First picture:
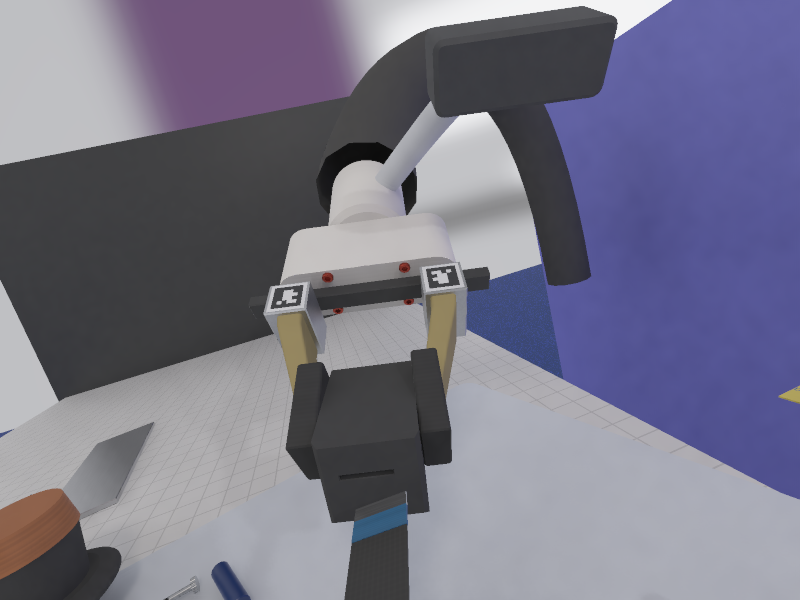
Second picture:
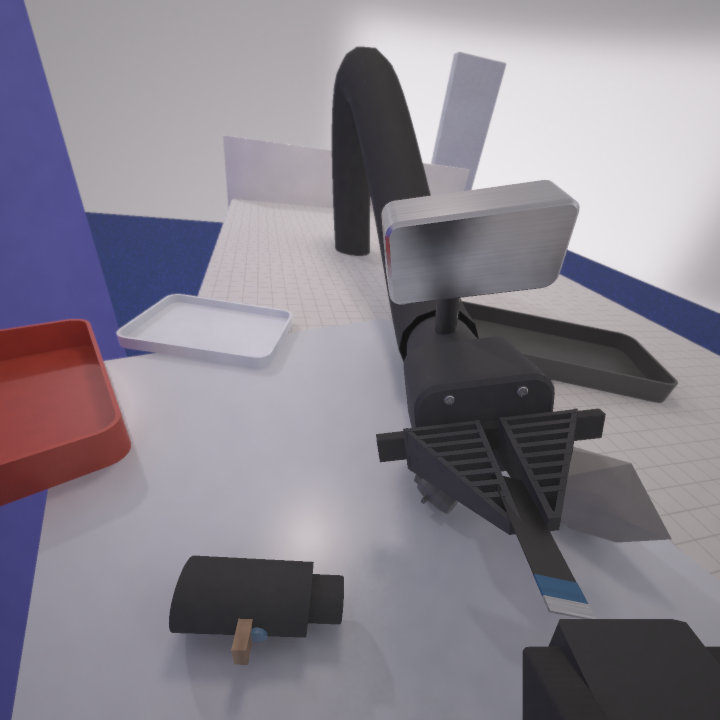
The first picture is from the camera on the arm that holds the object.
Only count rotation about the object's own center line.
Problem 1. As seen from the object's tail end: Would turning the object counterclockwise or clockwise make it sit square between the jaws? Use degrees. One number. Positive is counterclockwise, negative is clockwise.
-26
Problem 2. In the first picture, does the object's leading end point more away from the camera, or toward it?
Away
